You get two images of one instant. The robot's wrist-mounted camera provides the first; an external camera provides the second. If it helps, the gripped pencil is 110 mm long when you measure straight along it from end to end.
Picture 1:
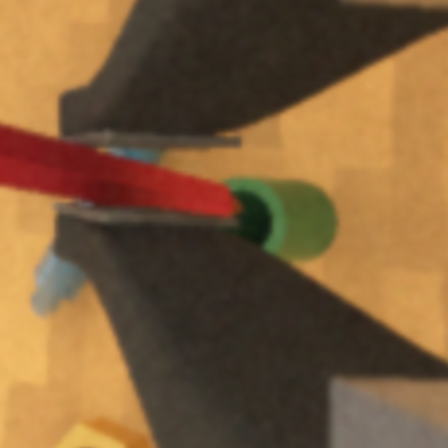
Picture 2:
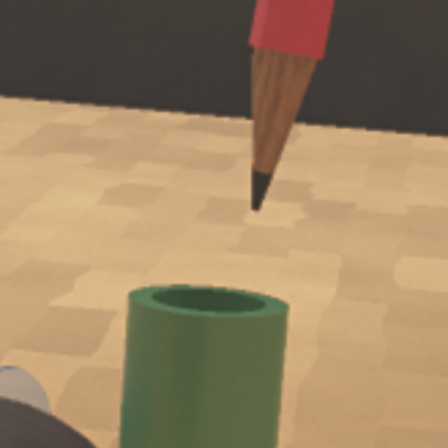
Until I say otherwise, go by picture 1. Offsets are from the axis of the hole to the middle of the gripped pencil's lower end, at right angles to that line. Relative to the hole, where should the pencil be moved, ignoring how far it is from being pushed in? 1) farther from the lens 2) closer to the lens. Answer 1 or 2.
1
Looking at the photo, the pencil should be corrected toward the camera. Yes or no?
No
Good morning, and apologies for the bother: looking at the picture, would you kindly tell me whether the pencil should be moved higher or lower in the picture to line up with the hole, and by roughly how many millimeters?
Lower, by 2.3 mm
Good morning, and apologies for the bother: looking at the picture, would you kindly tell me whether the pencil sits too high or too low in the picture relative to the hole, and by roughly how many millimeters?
Too high, by 2.3 mm
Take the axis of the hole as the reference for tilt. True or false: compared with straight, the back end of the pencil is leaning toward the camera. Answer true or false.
true
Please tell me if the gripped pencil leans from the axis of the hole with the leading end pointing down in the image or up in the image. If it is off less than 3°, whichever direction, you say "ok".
Down
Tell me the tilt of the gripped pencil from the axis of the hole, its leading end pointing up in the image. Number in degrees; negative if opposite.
-4
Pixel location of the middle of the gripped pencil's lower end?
[242, 209]
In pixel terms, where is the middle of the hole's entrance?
[241, 222]
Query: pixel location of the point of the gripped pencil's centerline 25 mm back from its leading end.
[191, 197]
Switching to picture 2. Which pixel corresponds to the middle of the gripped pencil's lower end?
[255, 211]
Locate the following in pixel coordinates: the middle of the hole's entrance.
[208, 300]
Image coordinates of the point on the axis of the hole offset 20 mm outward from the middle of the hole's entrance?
[223, 98]
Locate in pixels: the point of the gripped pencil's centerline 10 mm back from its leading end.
[274, 111]
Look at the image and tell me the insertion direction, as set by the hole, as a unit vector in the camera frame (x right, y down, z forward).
[-0.08, 0.96, 0.28]
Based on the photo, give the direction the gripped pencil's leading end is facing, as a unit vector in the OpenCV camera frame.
[-0.19, 0.96, 0.21]
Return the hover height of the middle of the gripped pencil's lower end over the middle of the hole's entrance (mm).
9.0
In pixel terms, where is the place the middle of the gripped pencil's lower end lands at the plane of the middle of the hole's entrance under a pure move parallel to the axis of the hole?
[248, 299]
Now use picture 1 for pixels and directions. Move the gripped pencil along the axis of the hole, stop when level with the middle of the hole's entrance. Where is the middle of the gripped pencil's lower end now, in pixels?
[263, 209]
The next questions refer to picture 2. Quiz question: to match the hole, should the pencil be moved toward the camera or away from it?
Toward it
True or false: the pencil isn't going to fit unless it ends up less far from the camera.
True
